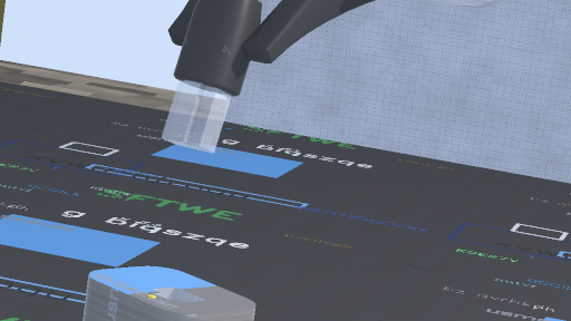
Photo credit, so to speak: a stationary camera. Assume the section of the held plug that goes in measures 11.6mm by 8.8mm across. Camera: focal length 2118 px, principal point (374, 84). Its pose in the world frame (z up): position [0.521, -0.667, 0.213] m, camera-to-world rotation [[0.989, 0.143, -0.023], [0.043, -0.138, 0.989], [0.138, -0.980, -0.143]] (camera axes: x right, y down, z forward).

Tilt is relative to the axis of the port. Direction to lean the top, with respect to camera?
Toward the camera.
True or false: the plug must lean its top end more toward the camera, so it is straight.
True
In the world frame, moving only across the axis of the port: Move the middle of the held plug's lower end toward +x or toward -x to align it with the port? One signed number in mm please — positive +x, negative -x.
2.4
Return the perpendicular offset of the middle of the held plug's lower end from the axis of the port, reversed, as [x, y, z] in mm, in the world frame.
[2.4, 3.1, 0.0]
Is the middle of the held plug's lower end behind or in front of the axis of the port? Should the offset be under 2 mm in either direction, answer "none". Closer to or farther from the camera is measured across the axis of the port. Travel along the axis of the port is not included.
In front
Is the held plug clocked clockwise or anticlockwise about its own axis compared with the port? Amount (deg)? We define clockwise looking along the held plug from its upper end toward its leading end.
Anticlockwise, 11 deg
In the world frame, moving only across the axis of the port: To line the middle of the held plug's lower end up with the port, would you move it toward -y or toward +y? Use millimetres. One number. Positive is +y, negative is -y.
3.1
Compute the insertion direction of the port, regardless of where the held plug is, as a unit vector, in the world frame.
[0.00, 0.00, -1.00]
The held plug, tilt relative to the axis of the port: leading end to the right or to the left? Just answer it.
Left
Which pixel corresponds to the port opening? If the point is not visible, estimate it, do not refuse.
(179, 294)
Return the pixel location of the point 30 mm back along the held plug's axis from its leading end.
(224, 28)
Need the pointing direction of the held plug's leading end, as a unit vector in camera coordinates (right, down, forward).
[-0.28, 0.95, -0.13]
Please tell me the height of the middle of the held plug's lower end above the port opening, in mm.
37.6 mm
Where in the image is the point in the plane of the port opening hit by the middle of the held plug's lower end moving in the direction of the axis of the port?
(168, 296)
